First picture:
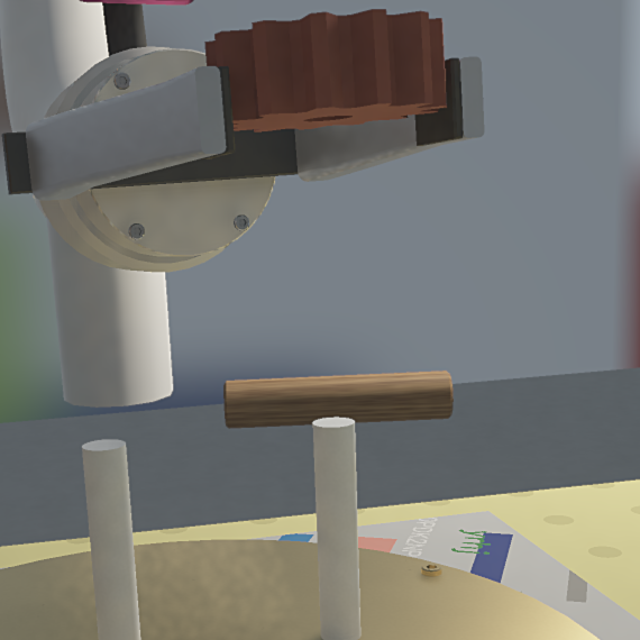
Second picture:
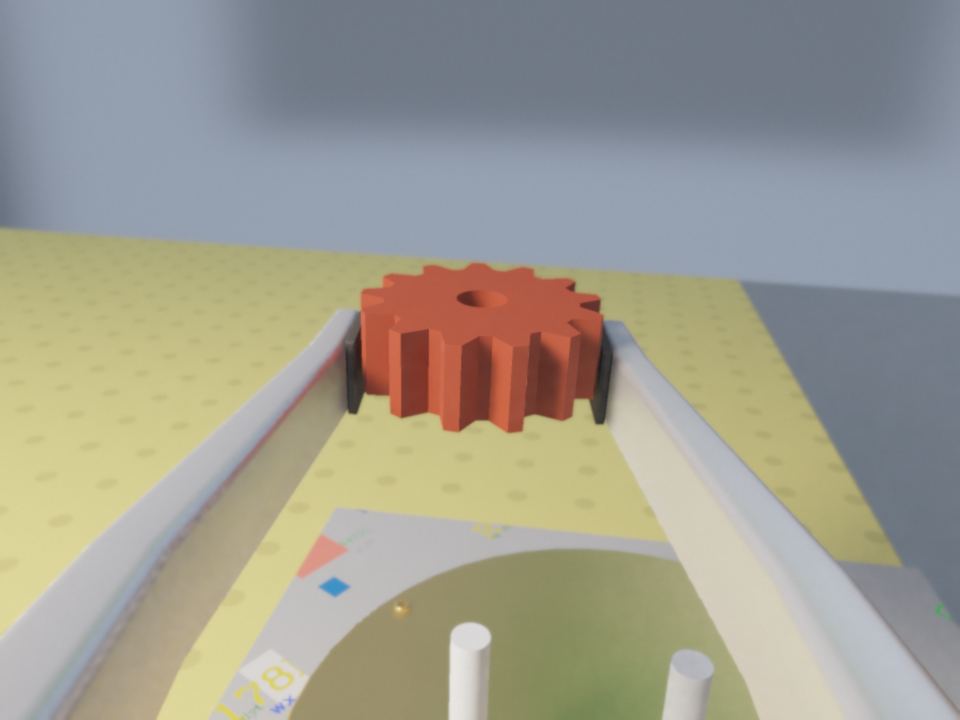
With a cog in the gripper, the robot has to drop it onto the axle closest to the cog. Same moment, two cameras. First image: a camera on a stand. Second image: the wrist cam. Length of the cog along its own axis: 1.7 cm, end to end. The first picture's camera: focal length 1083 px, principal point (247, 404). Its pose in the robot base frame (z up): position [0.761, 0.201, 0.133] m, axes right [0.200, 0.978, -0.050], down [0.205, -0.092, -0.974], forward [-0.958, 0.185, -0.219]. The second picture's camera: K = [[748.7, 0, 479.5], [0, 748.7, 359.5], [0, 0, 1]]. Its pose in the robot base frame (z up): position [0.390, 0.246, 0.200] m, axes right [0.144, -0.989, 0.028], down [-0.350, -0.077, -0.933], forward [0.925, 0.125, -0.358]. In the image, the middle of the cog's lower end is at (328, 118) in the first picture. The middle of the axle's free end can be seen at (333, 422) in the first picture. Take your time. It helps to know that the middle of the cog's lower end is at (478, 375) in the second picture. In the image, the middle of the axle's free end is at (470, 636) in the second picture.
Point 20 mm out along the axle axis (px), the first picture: (330, 334)
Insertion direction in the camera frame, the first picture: [0.05, 0.97, 0.22]
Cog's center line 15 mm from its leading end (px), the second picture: (481, 308)

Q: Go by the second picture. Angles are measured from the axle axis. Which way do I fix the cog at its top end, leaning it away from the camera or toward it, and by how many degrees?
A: Away from the camera, 3°

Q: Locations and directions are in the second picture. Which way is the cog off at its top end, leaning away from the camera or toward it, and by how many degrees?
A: Toward the camera, 3°

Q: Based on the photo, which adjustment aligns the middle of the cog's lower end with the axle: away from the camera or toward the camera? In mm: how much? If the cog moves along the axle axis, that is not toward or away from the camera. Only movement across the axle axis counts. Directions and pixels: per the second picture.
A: Toward, 2.6 mm

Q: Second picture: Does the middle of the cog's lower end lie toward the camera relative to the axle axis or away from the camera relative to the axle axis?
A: Away
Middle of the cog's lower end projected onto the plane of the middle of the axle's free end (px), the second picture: (471, 629)

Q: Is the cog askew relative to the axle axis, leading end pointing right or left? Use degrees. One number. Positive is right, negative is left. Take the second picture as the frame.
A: -1
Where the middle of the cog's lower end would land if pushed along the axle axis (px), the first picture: (338, 424)
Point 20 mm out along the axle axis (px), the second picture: (472, 566)

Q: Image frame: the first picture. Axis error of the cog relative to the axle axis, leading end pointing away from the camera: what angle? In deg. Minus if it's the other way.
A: -3
